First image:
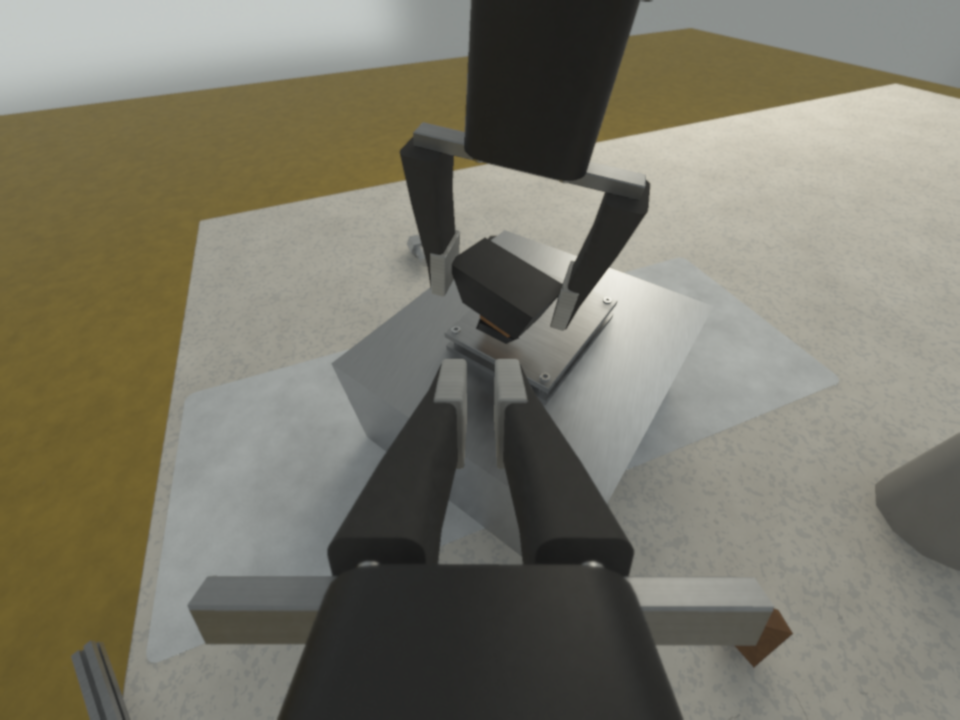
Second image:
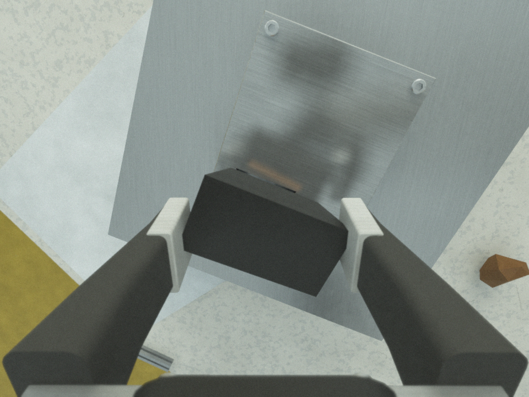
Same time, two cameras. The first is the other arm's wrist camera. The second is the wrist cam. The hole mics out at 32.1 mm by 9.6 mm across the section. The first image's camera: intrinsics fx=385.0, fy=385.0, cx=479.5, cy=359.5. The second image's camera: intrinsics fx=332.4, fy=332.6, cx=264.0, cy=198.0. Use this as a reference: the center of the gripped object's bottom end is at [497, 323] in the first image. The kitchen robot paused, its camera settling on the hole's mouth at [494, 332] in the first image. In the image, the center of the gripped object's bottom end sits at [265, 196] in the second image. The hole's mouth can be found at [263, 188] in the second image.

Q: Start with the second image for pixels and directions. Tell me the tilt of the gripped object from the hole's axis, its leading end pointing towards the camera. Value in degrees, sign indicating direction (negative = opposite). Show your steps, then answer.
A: Leading end at [265, 196]
30 mm back along its center line: [265, 226]
If it were straight, that would be at [255, 223]
The difference has a component of 0.4 px farther from the camera
At about 2.25 px/mm, that's 0.4 / 2.25 = 0.2 mm
Its back end leans asin(0.2 / 30) = 0° that way
Answer: 0

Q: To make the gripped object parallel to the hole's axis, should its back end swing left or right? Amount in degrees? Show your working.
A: Leading end at [265, 196]
30 mm back along its center line: [265, 226]
If it were straight, that would be at [255, 223]
The difference has a component of 10.6 px right
At about 2.52 px/mm, that's 10.6 / 2.52 = 4.2 mm
Its back end leans asin(4.2 / 30) = 8° that way, so its leading end points left
Answer: left, 8 degrees

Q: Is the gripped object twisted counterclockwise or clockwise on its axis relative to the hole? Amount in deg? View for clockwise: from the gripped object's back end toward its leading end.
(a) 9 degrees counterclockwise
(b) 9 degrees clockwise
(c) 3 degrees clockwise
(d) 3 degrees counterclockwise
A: c
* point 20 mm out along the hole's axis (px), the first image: [494, 308]
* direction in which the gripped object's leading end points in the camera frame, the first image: [-0.08, 0.59, 0.81]
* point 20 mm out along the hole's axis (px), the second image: [257, 203]
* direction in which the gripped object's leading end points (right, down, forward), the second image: [0.00, -0.41, 0.91]
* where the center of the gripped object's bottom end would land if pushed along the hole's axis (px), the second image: [267, 190]
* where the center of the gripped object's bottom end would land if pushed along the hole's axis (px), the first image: [497, 333]
